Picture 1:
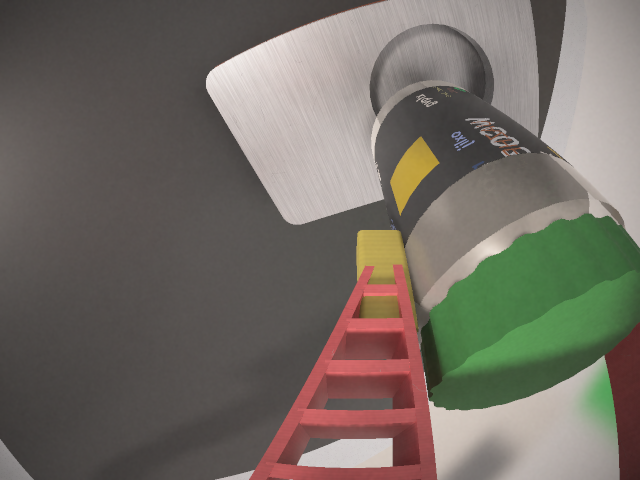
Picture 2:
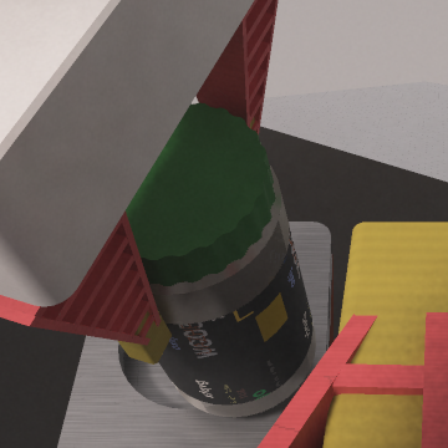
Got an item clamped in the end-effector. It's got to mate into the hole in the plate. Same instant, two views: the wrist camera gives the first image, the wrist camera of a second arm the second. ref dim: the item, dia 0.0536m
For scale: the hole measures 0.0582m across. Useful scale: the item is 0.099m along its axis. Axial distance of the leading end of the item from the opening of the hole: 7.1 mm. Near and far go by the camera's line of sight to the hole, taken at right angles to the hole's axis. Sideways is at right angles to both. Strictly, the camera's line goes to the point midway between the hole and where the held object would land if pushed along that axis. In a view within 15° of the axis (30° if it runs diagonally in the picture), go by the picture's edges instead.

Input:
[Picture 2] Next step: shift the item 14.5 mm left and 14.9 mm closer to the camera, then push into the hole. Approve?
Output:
No. That move goes the wrong way. Tilt the item's rear end 4° right, pivoting on its leading end. Move the item 14.5 mm left and 14.9 mm farther from the camera. Then guide it straight in.

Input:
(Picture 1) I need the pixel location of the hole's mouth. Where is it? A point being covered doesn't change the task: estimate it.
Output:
(436, 90)

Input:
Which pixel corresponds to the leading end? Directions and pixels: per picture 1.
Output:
(431, 139)

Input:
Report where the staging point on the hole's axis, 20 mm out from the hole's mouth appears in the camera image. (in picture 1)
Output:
(456, 105)

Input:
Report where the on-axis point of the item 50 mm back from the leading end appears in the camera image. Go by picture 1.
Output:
(477, 205)

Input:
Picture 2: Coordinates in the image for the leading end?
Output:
(243, 348)

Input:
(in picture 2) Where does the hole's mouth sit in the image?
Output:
(197, 336)

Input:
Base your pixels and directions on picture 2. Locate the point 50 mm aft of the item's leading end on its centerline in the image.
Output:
(211, 277)

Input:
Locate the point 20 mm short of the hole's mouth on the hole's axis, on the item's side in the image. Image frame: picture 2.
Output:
(188, 309)

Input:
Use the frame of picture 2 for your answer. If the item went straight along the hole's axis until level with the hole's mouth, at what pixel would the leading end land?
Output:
(245, 357)

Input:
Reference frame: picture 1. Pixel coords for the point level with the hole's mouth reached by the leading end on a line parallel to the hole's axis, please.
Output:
(426, 133)

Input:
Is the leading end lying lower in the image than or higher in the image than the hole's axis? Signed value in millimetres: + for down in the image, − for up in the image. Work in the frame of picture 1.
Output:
20.7

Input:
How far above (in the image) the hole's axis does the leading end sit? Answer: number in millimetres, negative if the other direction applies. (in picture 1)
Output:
-20.7
